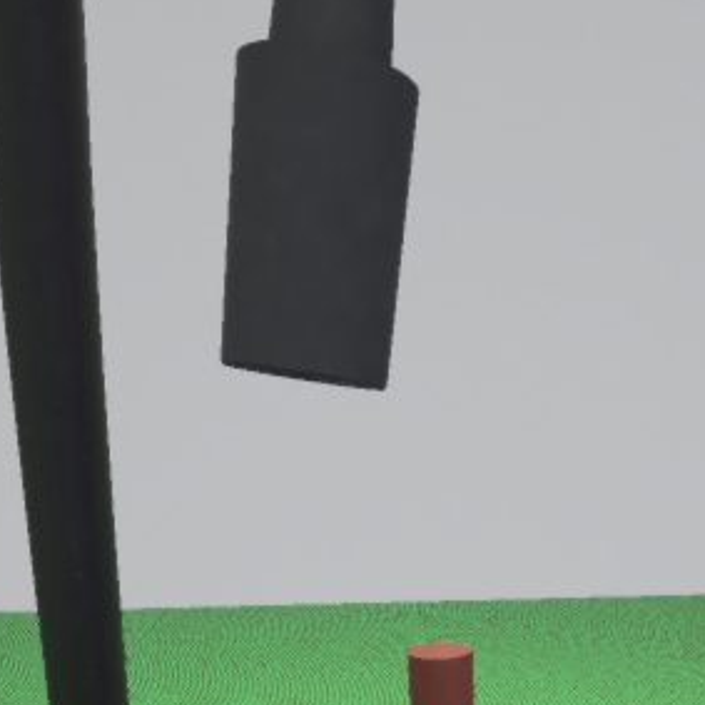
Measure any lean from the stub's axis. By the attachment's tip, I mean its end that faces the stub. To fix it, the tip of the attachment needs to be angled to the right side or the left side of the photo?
It needs to be angled to the right side.
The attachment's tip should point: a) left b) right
b
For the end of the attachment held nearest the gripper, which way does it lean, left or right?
right
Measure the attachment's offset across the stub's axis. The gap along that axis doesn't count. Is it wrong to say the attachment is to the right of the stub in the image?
Yes
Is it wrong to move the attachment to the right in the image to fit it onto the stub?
No
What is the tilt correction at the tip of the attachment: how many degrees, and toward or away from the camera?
3° away from the camera
